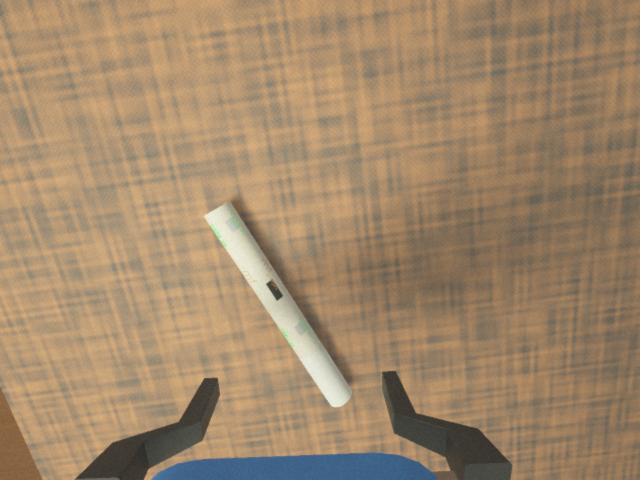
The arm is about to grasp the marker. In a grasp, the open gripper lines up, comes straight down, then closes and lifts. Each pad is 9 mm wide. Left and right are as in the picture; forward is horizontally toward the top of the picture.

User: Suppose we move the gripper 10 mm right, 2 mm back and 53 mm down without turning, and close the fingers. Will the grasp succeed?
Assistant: No.

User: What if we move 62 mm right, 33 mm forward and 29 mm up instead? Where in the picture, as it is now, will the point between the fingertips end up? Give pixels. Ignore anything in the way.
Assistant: [481, 355]

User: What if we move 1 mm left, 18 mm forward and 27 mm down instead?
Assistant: [299, 316]

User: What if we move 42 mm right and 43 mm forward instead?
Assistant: [403, 291]
